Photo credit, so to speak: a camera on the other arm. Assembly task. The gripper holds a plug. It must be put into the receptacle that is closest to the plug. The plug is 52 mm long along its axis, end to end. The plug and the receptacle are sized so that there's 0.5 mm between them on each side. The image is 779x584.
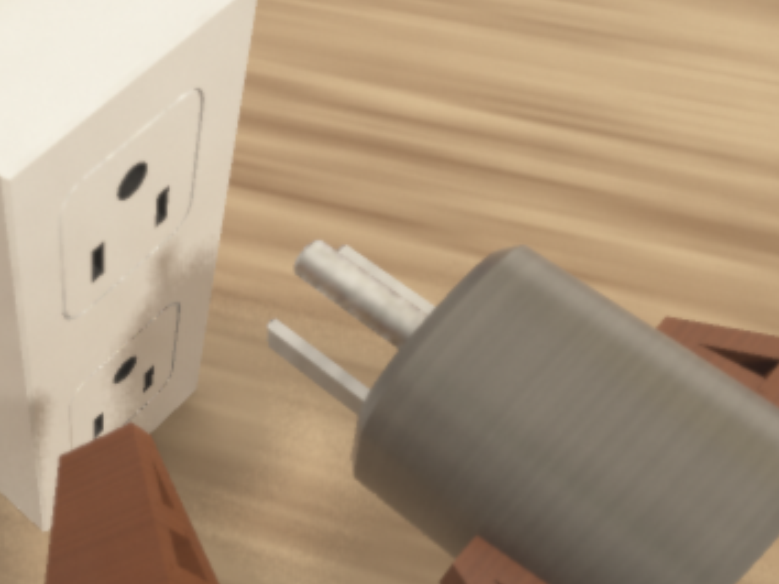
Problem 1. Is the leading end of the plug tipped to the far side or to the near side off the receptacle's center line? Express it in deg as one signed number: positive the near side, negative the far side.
-0.7
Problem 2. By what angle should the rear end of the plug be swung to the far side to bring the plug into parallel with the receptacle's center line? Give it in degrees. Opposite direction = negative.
0.7
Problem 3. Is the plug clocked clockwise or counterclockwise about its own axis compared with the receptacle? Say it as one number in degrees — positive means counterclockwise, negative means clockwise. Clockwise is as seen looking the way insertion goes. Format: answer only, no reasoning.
13.1
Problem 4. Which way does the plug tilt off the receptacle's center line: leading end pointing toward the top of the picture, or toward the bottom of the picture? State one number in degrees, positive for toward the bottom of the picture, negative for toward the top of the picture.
-1.0
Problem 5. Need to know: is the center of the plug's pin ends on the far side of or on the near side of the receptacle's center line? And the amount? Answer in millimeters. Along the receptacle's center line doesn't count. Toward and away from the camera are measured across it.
2.2 mm to the near side
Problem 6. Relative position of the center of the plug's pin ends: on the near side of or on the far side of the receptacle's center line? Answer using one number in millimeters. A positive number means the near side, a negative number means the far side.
2.2
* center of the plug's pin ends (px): (304, 276)
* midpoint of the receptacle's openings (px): (131, 210)
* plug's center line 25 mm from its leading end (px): (483, 406)
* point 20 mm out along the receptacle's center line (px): (250, 296)
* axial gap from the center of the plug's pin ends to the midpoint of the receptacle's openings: 24.5 mm
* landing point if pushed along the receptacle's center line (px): (151, 170)
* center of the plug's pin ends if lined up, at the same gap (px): (279, 317)
